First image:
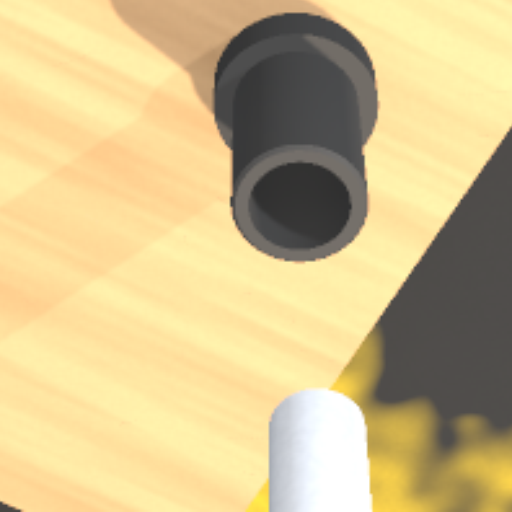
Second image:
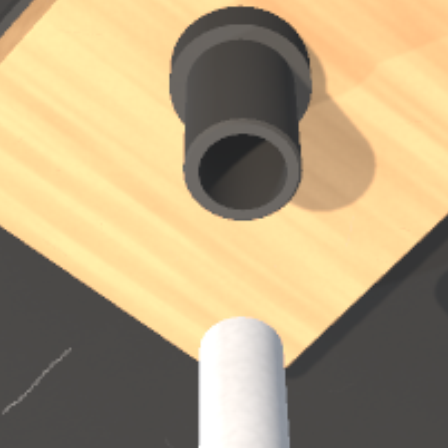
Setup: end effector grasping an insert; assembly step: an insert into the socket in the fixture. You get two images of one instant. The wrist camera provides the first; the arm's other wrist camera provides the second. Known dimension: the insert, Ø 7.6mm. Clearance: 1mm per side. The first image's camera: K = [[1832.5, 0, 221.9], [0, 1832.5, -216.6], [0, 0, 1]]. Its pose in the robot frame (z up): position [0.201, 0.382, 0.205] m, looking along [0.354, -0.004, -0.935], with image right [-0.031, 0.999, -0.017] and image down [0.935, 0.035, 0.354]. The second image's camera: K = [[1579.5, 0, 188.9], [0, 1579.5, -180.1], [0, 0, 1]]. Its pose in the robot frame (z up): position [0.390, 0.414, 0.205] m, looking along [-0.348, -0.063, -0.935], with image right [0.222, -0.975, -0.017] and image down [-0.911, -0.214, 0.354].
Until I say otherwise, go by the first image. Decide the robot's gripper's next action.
It's lined up and straight, so push it straight in.
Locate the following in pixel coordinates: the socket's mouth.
(299, 206)
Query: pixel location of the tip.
(317, 428)
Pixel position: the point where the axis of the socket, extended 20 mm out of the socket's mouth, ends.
(305, 343)
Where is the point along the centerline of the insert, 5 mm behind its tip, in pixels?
(318, 473)
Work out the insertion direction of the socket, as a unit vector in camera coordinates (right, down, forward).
[0.02, -0.35, 0.94]
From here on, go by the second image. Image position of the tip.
(241, 351)
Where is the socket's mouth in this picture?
(242, 172)
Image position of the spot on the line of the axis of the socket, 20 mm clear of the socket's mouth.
(246, 289)
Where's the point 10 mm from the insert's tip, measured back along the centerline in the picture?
(243, 430)
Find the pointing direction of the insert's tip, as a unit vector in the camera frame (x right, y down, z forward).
[0.01, -0.35, 0.93]
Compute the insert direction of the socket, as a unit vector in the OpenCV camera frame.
[0.02, -0.35, 0.94]
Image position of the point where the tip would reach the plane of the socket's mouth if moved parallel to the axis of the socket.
(237, 167)
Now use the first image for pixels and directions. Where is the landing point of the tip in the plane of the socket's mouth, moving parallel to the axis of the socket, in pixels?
(307, 211)
